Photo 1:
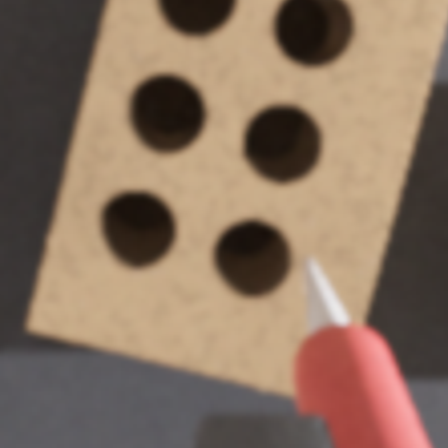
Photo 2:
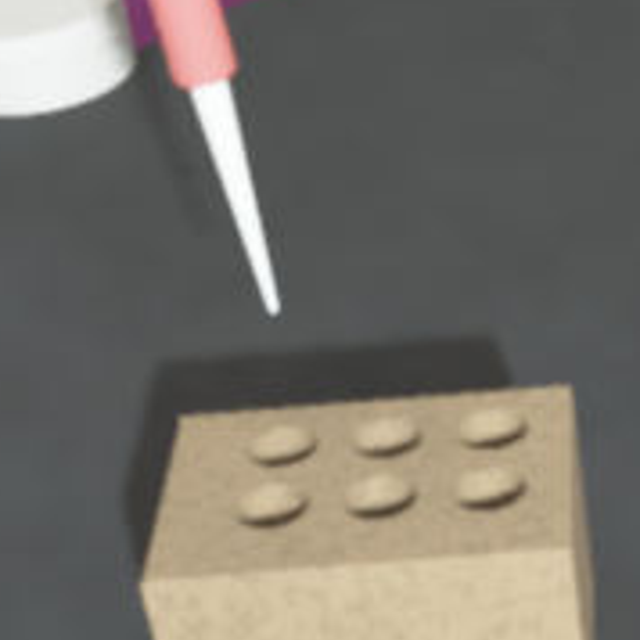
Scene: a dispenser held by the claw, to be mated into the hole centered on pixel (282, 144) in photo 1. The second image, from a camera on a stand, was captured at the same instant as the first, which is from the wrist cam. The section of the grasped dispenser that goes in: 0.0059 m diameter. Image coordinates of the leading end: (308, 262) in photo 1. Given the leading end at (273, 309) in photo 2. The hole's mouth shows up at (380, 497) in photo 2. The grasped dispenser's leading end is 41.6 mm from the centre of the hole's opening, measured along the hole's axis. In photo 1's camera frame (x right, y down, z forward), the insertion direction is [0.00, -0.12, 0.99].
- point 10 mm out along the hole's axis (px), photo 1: (286, 149)
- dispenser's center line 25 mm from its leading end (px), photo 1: (325, 318)
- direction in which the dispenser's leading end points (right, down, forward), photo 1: [0.01, -0.20, 0.98]
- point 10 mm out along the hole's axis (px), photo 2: (372, 450)
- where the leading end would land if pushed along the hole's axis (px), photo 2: (314, 515)
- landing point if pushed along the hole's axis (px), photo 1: (286, 218)
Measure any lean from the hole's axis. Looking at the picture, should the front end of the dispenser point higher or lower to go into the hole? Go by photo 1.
lower
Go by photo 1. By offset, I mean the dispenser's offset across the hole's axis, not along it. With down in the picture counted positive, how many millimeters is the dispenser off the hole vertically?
12.0 mm
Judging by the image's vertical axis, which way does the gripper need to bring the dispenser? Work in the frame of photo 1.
Up
